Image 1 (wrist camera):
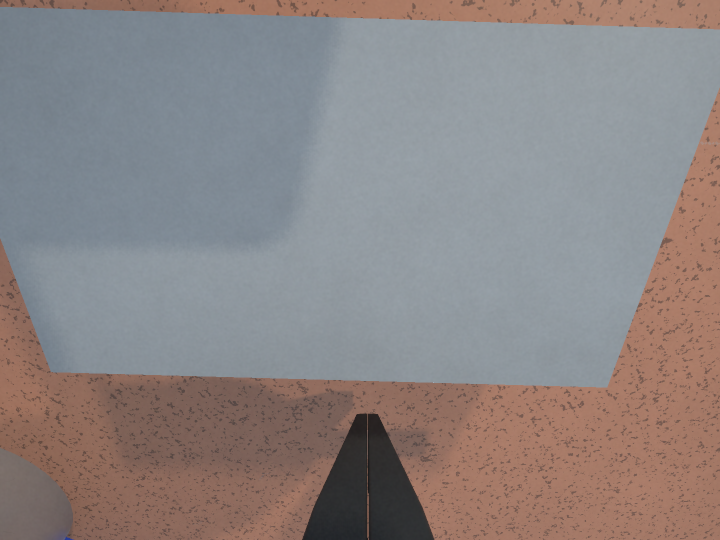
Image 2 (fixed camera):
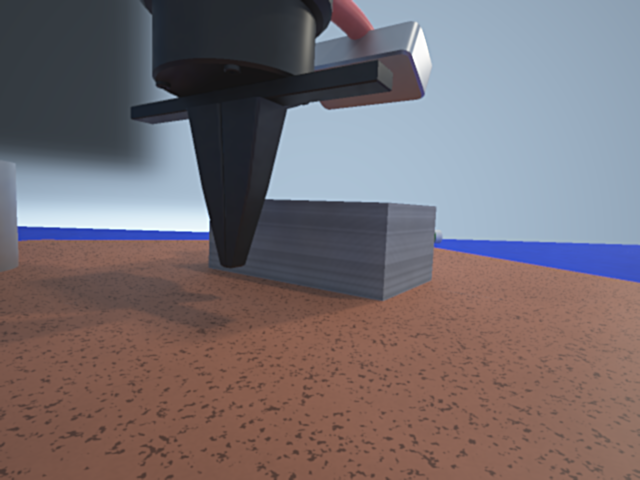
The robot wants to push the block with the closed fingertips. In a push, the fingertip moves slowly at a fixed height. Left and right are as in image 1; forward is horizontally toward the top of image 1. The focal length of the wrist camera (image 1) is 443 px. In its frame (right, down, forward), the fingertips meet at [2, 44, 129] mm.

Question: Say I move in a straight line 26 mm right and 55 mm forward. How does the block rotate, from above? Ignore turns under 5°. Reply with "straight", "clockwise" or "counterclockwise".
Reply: counterclockwise

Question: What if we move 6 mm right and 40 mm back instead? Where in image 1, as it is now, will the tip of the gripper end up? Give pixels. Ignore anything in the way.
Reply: [385, 507]

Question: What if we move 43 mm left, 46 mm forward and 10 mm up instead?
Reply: [176, 305]

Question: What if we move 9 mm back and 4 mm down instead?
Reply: [367, 431]
